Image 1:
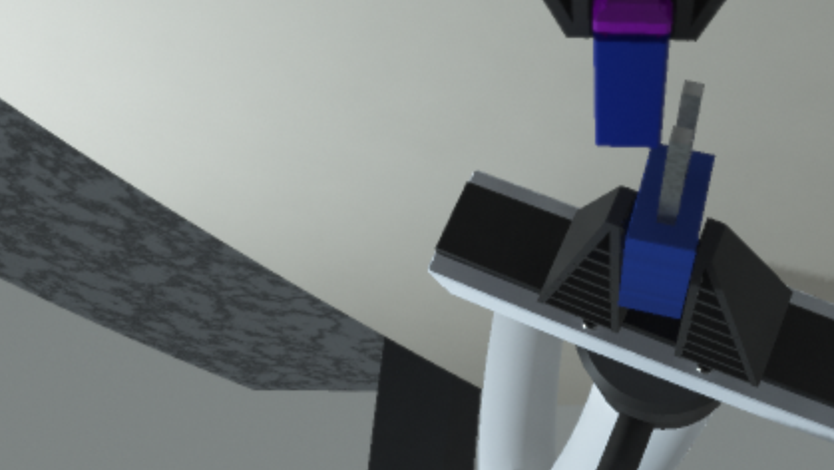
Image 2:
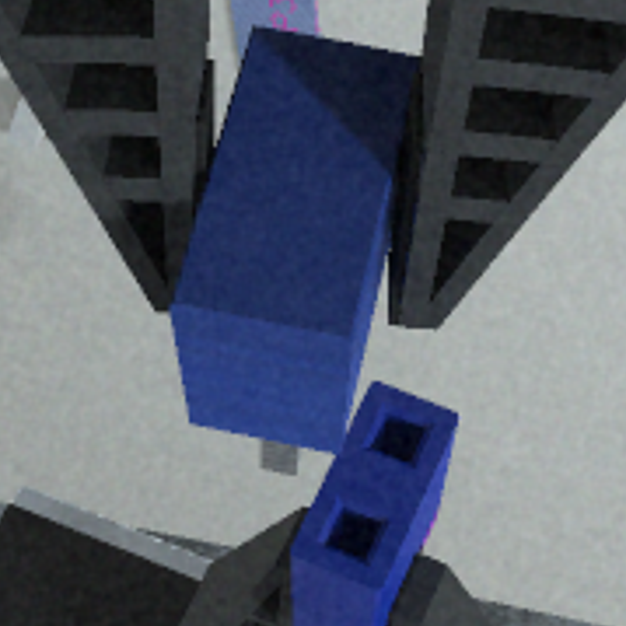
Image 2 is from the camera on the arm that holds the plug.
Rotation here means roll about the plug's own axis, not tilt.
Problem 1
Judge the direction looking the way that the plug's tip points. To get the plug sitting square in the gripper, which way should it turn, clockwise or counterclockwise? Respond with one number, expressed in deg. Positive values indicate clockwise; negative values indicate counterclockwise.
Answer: -10
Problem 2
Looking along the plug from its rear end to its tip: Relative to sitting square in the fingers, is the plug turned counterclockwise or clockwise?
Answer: clockwise
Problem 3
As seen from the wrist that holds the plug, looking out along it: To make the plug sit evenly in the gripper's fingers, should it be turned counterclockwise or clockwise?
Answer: counterclockwise
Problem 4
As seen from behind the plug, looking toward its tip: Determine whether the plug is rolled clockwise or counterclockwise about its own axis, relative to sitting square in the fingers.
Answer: clockwise
